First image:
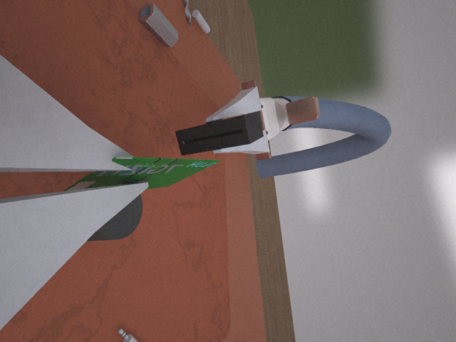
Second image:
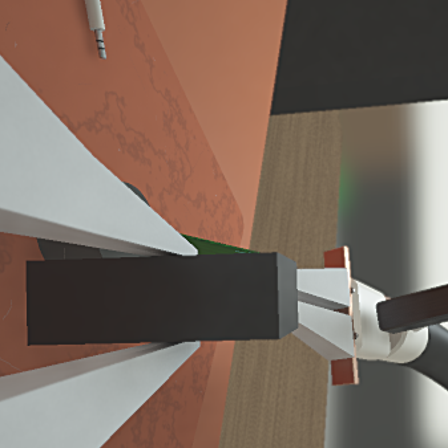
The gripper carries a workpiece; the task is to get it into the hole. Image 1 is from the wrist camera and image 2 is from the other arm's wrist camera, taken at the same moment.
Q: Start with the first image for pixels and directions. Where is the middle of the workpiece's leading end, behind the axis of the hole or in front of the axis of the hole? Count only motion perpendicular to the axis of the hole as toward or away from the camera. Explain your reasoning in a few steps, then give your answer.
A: The first image: tip at [192, 174], hole at [210, 137]
The second image: tip at [194, 237], hole at [203, 297]
Let g be the gap along the axis, d the offset away from the first image's camera, and s the offset downward in the first image
s ≈ 20.9 mm
In the first image it looks 22.4 mm out along the axis: 0.51 g + 0.86 d - 0.09 s = 22.4
In the second image it looks -2.9 mm out along the axis: 0.33 g - 0.92 d + 0.2 s = -2.9
Solving: g = 21.6 mm, d = 15.4 mm
So: behind

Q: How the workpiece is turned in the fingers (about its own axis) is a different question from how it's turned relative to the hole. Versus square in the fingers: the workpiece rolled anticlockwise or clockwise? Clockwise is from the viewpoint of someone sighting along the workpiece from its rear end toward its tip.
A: anticlockwise

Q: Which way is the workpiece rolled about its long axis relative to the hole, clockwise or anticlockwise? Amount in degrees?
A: anticlockwise, 16°

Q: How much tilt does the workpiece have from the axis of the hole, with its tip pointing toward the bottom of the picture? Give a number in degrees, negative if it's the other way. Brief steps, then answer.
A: Tip at [192, 174]
50 mm back along its center line: [142, 177]
If it were straight, that would be at [146, 199]
The difference has a component of 21.9 px toward the top of the picture
At about 1.71 px/mm, that's 21.9 / 1.71 = 12.8 mm
Its rear end leans asin(12.8 / 50) = 15° that way, so its tip points toward the bottom of the picture
So: 15
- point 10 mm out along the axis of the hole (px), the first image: [204, 139]
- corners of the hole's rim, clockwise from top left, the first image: [183, 141], [241, 129], [241, 132], [184, 143]
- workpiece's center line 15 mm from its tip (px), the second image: [207, 251]
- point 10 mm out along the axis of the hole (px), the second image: [213, 297]
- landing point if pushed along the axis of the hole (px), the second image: [171, 229]
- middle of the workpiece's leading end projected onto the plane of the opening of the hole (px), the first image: [206, 166]

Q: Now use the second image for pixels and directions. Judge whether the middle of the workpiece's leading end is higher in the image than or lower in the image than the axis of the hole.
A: higher

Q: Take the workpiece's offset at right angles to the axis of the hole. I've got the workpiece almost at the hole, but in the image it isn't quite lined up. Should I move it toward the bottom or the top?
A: bottom
